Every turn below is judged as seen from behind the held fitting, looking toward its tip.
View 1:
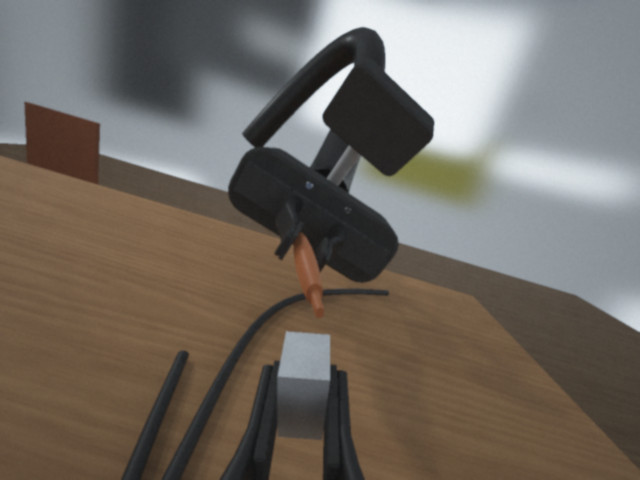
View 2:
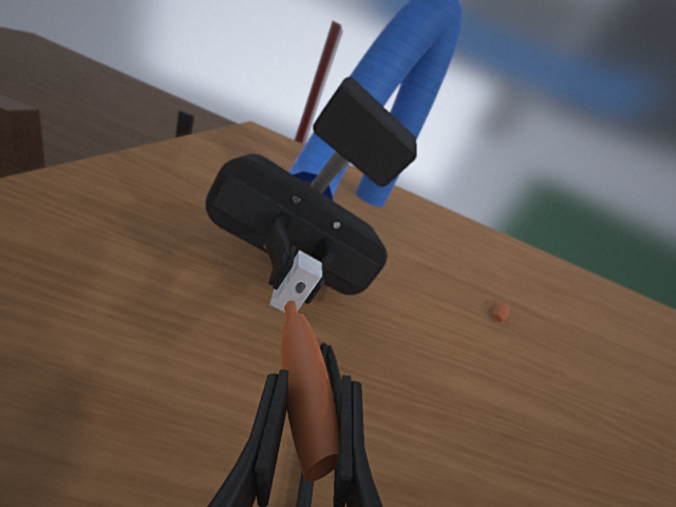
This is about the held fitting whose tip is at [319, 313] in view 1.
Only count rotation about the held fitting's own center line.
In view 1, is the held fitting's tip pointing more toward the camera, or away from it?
Toward
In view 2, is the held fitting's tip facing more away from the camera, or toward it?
Away
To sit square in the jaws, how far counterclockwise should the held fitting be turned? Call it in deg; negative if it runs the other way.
32
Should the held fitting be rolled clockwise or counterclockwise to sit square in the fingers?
Counterclockwise
